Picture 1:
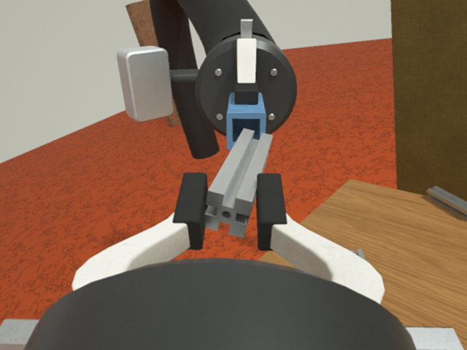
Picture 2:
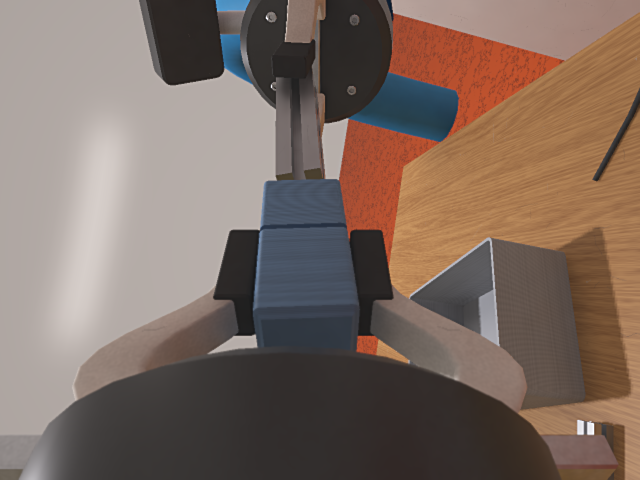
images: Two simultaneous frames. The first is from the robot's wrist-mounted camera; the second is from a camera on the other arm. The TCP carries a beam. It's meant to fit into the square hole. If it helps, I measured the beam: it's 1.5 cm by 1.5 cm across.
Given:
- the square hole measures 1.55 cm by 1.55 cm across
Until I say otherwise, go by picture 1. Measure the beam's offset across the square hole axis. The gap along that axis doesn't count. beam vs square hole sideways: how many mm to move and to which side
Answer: 4.6 mm, left

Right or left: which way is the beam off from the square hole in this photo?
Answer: It's off to the right.

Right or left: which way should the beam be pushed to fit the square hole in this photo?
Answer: It should be pushed to the left.

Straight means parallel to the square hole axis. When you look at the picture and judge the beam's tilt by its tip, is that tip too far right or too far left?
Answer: The tip is too far right.

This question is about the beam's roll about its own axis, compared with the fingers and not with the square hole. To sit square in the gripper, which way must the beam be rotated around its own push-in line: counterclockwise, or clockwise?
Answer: It must be rotated counterclockwise, by 10 degrees.

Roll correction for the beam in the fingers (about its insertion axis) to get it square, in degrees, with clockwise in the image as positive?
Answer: -10°

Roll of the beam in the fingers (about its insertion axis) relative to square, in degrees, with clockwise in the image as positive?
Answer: 10°

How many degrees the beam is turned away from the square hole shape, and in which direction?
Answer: 10° clockwise

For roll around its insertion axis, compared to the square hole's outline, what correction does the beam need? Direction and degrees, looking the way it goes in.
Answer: Counterclockwise 10°

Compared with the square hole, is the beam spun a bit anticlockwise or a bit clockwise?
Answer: clockwise
